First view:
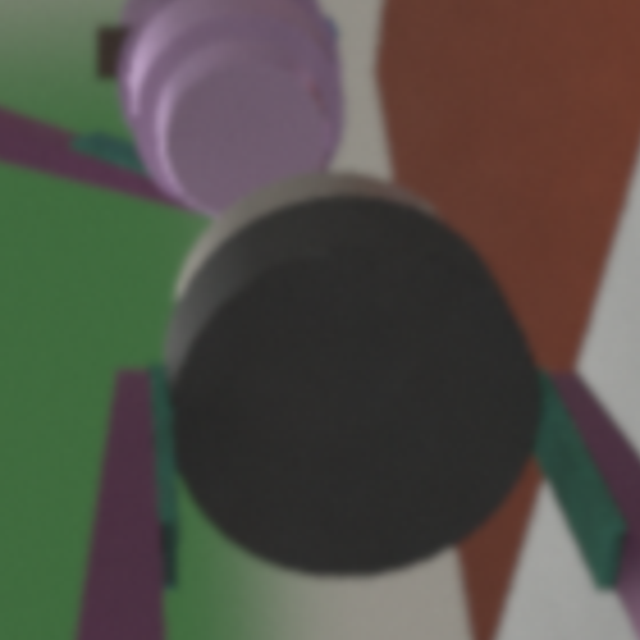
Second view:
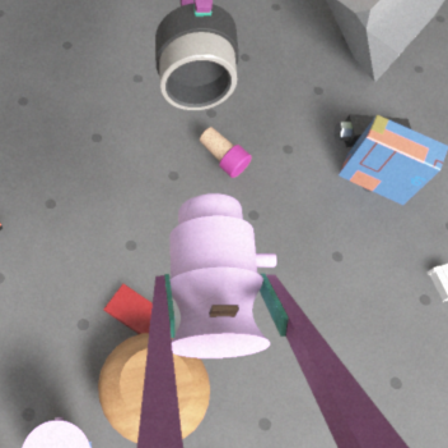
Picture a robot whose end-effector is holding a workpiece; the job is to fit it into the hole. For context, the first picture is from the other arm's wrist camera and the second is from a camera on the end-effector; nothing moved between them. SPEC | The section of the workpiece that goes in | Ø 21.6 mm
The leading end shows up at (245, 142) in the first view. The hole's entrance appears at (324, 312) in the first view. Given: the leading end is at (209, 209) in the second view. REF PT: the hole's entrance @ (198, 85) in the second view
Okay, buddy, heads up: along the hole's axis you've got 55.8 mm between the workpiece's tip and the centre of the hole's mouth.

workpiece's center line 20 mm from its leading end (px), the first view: (234, 96)
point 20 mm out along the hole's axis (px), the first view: (303, 239)
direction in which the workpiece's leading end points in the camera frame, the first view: [0.02, 0.44, -0.90]
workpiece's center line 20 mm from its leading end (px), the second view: (212, 263)
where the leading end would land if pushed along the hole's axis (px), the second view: (201, 78)
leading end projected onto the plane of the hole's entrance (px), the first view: (287, 318)
